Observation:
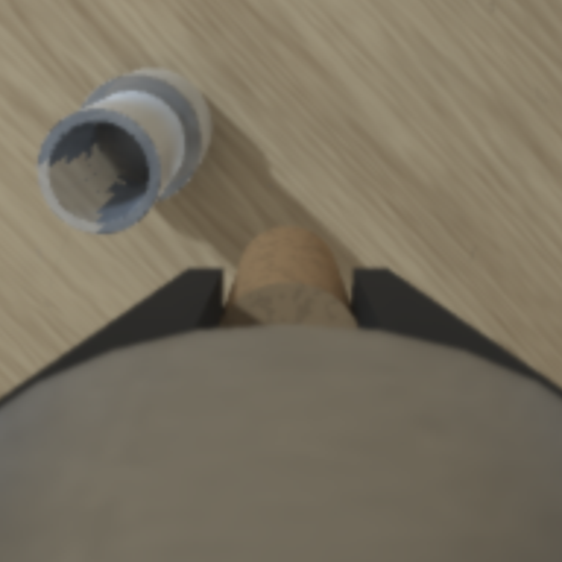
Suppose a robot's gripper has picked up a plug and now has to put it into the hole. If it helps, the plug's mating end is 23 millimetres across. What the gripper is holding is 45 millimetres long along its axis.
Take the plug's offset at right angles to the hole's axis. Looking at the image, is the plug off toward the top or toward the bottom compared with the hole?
It's off toward the bottom of the image.
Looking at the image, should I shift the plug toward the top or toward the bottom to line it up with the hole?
Shift it toward the top of the image.
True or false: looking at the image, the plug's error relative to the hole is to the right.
True
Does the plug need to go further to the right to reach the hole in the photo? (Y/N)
N
